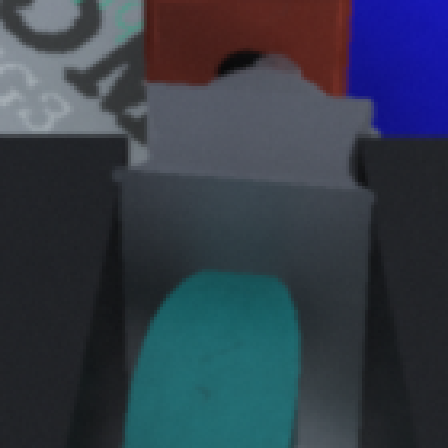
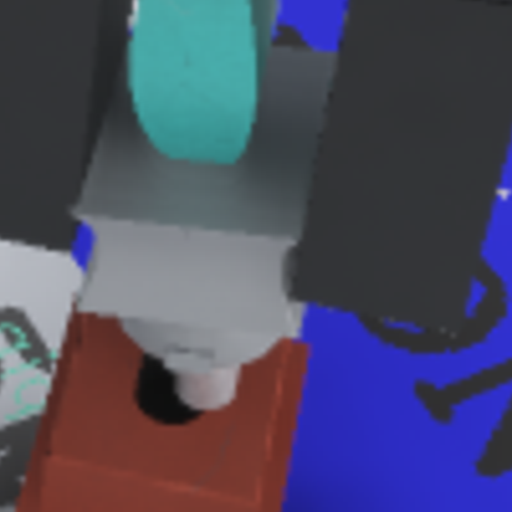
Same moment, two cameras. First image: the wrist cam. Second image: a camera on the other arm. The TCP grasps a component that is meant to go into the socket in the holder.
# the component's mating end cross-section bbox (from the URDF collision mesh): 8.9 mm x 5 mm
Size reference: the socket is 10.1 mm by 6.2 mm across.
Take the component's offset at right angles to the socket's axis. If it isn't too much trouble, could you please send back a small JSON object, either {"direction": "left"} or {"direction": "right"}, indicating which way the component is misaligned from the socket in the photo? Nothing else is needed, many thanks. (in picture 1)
{"direction": "right"}
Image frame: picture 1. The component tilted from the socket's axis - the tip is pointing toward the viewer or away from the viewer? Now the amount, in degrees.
Away, 7°
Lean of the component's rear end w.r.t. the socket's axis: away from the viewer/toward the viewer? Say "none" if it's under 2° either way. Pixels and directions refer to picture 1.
Toward
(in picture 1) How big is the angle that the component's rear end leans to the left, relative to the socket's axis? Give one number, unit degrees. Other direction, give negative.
7
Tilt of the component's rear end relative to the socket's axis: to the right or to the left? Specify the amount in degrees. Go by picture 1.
Left, 7°
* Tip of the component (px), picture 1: (275, 92)
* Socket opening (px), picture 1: (247, 91)
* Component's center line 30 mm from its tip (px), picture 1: (233, 360)
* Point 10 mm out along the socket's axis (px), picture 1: (247, 170)
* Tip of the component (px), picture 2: (209, 373)
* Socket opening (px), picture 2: (175, 376)
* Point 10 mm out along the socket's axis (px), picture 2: (186, 303)
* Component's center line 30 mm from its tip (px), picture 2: (208, 95)
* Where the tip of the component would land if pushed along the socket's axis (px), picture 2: (208, 379)
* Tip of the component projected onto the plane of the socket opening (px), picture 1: (275, 87)
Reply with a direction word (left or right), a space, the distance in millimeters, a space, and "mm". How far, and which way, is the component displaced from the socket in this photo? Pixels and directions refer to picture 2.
right 3 mm
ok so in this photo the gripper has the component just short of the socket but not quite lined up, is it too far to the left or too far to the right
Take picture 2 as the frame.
too far to the right
